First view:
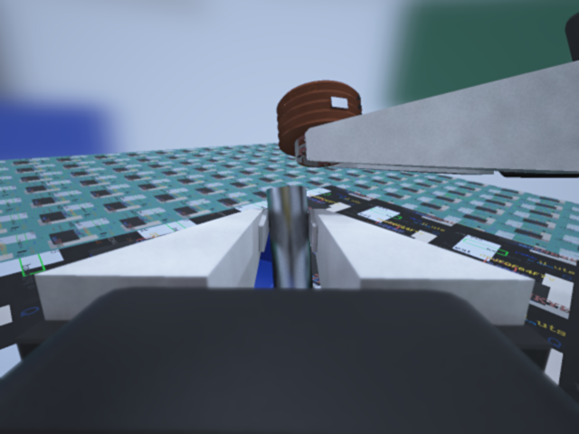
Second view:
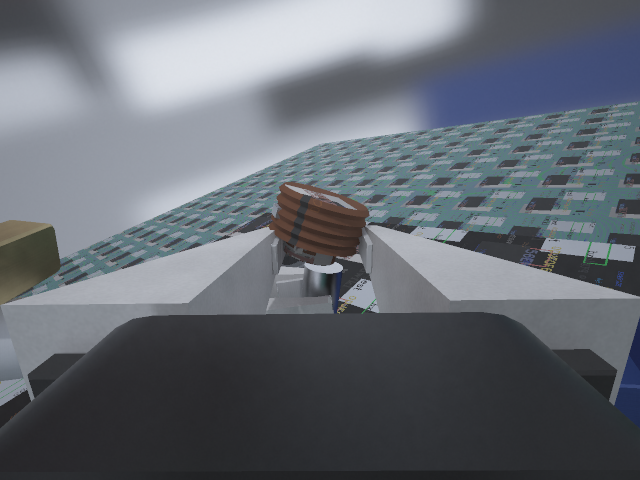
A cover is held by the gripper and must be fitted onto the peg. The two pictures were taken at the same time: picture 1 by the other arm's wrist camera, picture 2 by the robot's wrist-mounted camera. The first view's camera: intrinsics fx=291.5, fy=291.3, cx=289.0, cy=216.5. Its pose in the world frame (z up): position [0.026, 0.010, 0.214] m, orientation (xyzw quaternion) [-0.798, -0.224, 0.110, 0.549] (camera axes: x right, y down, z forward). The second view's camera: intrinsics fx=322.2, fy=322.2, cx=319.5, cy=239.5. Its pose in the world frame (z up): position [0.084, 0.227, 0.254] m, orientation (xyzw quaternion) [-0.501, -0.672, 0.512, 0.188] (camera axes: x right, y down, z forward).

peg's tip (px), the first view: (286, 188)
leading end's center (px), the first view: (322, 158)
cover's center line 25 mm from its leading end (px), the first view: (318, 112)
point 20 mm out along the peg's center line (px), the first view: (283, 150)
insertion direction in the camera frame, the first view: [0.07, 1.00, 0.01]
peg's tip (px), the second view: (323, 265)
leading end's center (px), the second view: (308, 253)
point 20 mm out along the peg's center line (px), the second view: (328, 230)
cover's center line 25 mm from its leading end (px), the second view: (323, 203)
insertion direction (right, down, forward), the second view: [-0.11, 0.95, 0.28]
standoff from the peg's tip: 13 mm
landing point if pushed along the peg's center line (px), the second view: (305, 277)
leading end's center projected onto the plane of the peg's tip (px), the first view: (324, 183)

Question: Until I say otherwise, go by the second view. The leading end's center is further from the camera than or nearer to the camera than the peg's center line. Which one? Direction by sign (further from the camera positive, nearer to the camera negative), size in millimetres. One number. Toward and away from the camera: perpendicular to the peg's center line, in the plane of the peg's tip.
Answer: -19

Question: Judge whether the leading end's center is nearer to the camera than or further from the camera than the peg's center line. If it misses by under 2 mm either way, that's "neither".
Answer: nearer

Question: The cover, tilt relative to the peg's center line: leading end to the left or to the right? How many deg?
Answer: left, 11°

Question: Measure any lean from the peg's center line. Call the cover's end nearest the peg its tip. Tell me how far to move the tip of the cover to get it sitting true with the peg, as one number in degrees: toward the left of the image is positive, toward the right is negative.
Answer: -11°
